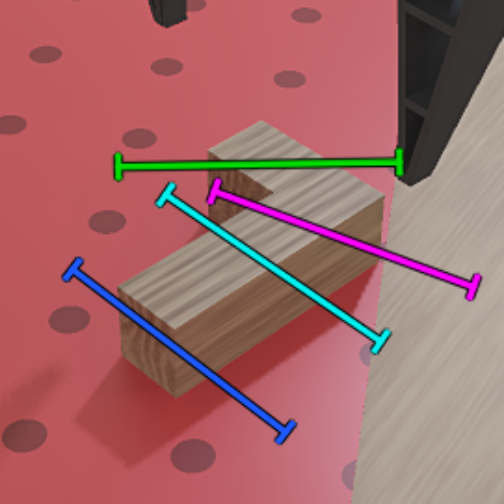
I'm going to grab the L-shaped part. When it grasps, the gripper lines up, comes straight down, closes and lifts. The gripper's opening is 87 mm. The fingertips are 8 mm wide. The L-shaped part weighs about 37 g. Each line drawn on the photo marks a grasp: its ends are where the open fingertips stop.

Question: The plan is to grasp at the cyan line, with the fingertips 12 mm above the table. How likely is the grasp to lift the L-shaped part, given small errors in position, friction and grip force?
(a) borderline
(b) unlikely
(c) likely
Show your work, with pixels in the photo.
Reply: Open fingertips: [165, 194] and [380, 341]
Way in: clear.
The fingers overlap it by 13 mm from their tips.
Width at the pads: 22 mm
Once gripped, the pads press on it head-on.
Weight: about 37 g
Center of mass: [259, 249], 6 mm horizontally from the middle of where it's gripped
The pads can hold that.
Answer: c
